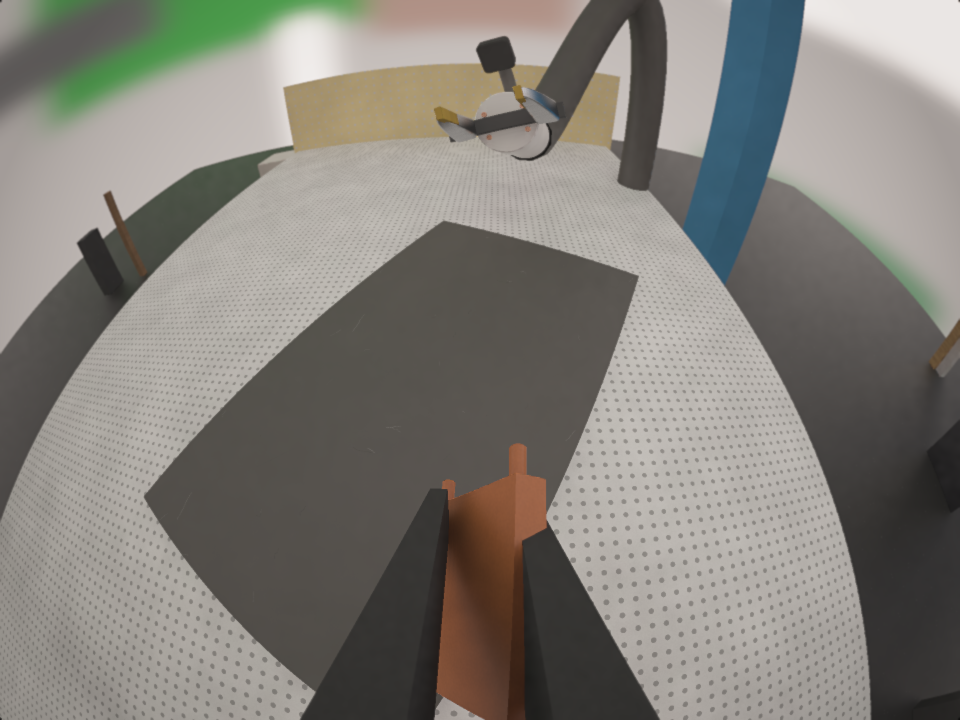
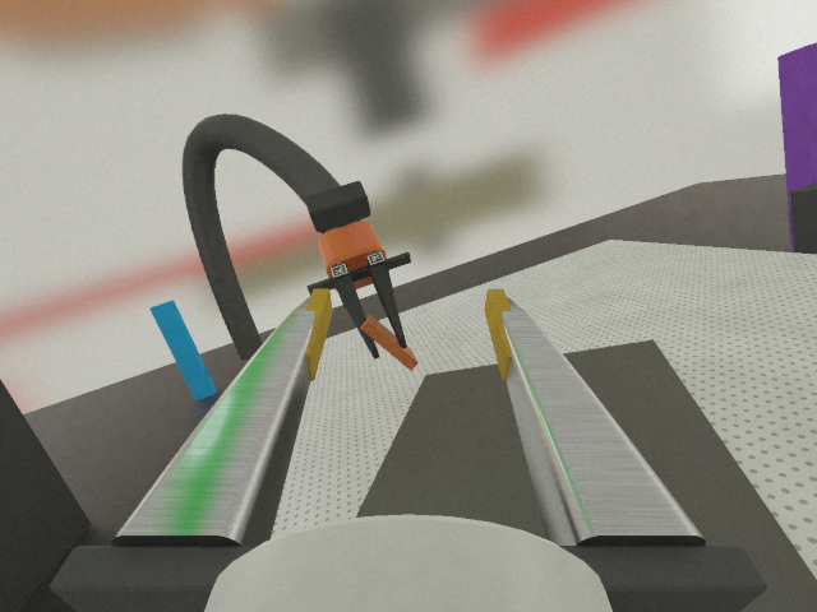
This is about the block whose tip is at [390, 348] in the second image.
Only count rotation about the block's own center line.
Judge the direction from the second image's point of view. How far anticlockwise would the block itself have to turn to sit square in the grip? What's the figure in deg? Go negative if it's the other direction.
-30.3
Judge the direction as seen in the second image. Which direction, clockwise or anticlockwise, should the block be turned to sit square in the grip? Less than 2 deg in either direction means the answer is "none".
Clockwise
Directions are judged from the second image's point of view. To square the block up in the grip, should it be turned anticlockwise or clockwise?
Clockwise
